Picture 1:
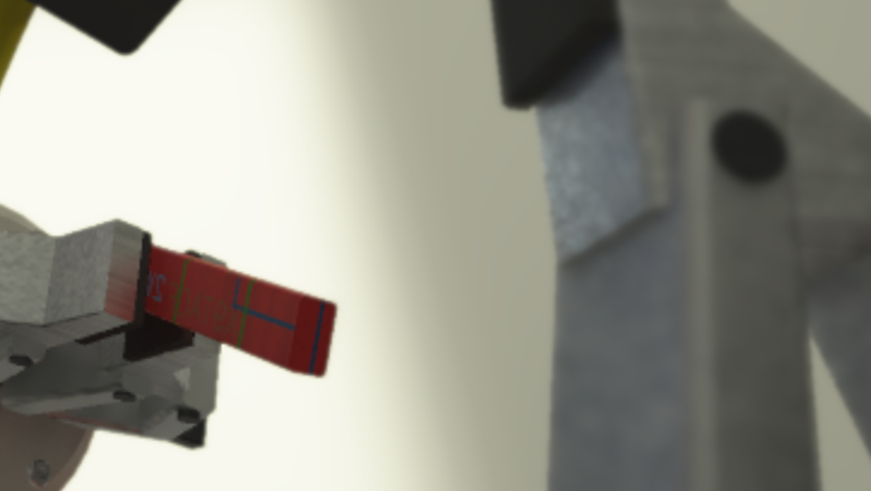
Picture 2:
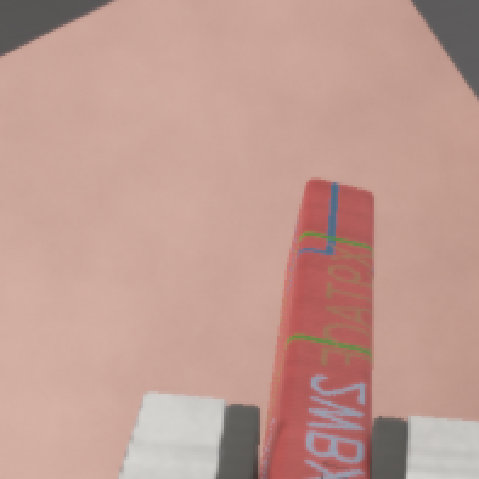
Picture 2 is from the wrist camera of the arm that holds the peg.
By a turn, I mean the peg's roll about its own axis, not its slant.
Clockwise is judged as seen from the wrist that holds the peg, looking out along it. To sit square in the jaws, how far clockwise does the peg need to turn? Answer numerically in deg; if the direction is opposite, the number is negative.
-8.1
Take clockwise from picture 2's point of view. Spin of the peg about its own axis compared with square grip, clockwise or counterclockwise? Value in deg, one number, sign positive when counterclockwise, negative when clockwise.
-8.1
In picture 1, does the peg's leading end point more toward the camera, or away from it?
Toward
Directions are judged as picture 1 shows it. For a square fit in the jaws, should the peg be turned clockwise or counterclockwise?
Clockwise
